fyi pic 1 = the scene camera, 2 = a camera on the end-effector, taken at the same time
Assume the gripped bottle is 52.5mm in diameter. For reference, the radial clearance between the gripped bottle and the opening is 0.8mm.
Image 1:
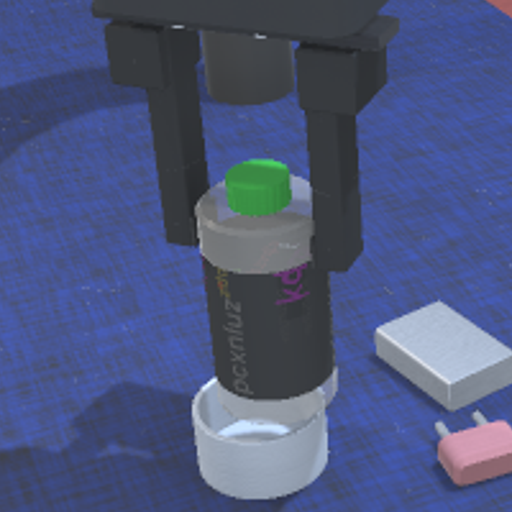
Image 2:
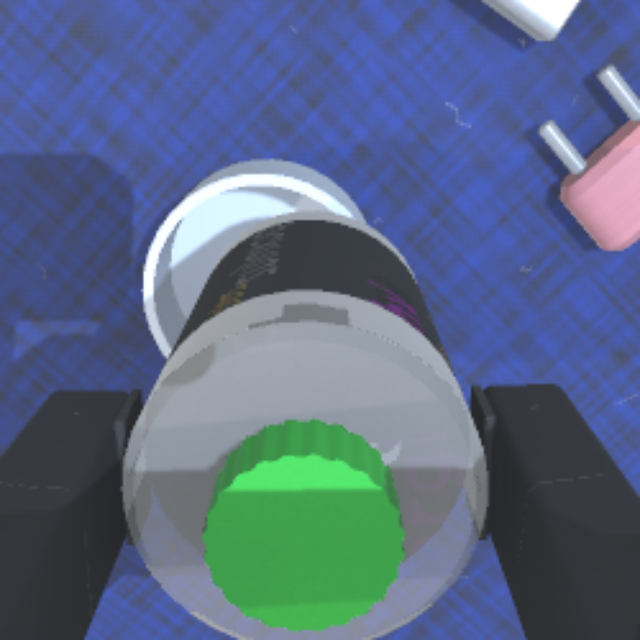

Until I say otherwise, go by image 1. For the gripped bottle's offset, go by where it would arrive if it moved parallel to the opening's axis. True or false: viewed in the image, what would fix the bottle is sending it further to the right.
False
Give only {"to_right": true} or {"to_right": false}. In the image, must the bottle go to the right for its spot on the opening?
{"to_right": false}
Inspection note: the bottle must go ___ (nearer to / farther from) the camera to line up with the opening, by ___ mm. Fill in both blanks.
Farther from, 9 mm
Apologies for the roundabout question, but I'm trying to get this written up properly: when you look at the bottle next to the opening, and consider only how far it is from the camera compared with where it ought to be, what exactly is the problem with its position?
It's too close to the camera
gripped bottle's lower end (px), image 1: [277, 391]
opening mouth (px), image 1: [258, 402]
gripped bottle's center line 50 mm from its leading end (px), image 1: [268, 295]
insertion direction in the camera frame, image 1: [0.04, 0.87, 0.50]
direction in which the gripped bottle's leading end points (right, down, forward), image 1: [0.04, 0.87, 0.50]
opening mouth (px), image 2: [263, 297]
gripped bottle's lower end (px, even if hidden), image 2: [312, 321]
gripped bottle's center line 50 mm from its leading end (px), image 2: [309, 393]
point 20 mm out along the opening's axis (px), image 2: [257, 319]
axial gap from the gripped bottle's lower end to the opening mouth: 11 mm
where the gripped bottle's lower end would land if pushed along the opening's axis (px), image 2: [312, 309]
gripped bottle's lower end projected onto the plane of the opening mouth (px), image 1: [279, 411]
